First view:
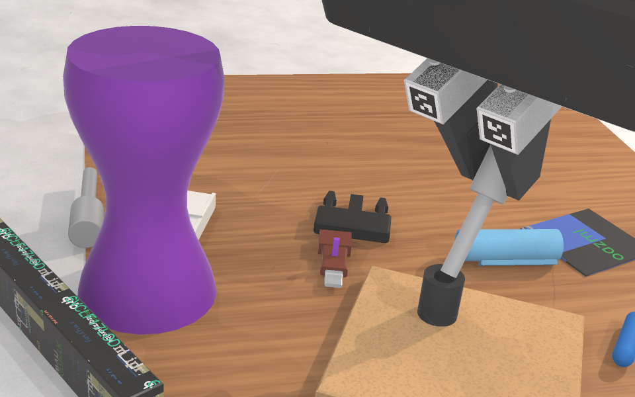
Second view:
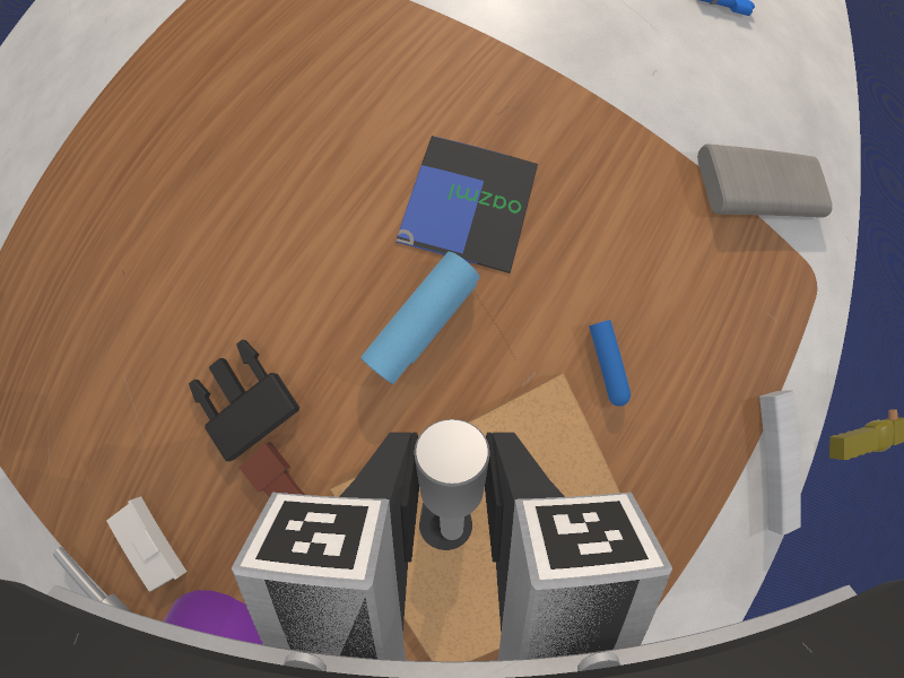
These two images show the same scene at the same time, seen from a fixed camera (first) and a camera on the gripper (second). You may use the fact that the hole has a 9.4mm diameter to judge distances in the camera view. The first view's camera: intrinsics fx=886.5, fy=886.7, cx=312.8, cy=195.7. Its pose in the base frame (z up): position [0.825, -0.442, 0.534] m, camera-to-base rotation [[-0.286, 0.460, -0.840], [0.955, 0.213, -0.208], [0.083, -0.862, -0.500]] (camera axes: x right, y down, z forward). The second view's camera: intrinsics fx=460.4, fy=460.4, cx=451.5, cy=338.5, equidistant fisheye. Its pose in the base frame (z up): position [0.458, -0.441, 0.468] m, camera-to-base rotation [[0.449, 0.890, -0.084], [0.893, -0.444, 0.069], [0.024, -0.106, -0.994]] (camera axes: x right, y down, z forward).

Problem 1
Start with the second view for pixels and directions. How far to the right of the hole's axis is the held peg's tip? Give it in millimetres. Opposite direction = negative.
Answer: 2.0

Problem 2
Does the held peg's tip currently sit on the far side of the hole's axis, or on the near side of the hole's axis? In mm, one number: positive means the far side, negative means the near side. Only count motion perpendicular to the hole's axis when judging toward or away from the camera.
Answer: 0.7

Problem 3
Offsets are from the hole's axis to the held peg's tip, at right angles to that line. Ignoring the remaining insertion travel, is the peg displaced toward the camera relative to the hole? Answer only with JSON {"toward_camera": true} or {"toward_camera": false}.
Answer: {"toward_camera": false}

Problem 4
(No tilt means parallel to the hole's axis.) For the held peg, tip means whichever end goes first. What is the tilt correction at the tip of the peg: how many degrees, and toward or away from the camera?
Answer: 34° toward the camera

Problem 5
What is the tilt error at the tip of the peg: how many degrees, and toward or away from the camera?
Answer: 34° away from the camera
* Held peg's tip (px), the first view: [448, 274]
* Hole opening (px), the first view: [444, 275]
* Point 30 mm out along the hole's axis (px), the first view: [455, 217]
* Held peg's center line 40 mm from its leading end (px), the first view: [489, 190]
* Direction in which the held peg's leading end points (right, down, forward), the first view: [-0.43, 0.90, 0.04]
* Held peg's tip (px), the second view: [452, 529]
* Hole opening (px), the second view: [445, 525]
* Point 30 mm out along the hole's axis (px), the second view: [447, 557]
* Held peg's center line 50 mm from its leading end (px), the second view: [452, 470]
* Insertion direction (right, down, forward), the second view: [-0.02, 0.11, 0.99]
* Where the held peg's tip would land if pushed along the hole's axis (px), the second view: [451, 527]
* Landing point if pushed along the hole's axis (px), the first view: [447, 278]
